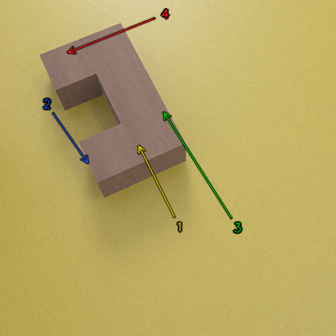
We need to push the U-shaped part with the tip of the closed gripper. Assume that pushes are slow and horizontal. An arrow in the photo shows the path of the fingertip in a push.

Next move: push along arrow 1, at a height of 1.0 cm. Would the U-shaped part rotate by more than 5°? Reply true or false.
false
